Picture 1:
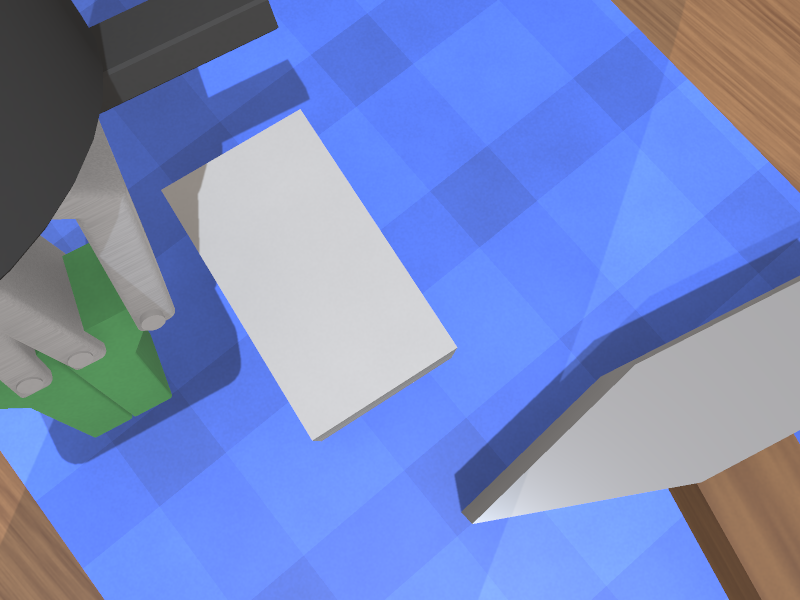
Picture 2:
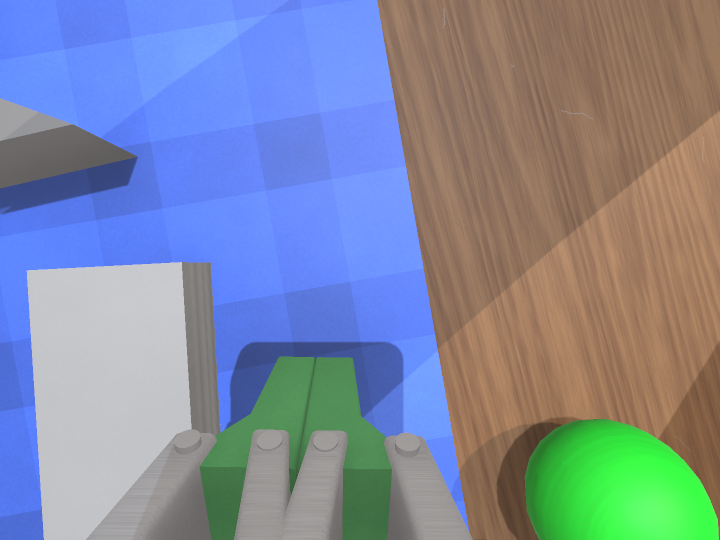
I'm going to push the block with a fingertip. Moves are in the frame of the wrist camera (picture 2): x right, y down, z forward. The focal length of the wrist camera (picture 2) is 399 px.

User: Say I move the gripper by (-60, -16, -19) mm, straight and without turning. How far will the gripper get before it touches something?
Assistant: About 22 mm
